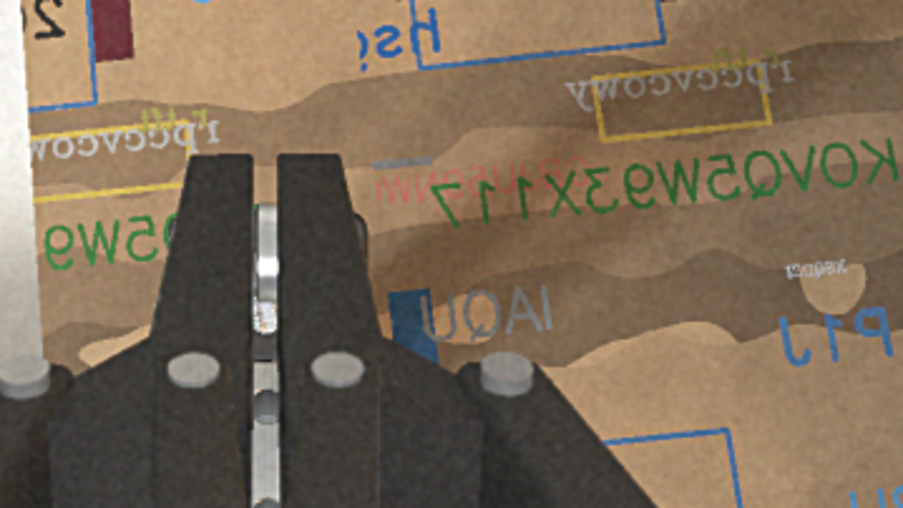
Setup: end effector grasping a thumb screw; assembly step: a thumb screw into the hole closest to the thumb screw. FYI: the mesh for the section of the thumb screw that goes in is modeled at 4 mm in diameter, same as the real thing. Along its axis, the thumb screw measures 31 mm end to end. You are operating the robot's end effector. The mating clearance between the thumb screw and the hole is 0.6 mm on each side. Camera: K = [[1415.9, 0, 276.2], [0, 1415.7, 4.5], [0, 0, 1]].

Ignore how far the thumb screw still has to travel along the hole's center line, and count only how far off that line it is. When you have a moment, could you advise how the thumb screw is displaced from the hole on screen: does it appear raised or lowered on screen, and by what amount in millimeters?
Raised, 4.3 mm
